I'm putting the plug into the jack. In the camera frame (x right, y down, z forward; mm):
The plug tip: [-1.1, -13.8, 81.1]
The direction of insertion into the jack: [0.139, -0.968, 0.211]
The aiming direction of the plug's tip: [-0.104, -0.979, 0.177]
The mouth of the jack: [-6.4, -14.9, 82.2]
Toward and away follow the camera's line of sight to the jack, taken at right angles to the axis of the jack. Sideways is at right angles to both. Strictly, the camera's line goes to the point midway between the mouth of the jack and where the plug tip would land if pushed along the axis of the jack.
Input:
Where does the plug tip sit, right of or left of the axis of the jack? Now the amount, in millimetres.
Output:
5.2 mm right
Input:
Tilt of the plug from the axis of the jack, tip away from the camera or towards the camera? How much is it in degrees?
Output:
1 deg towards
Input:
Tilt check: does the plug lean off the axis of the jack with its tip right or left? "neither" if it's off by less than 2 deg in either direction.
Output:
left
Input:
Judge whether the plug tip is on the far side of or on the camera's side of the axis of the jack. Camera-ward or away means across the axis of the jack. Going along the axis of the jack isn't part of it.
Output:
camera's side
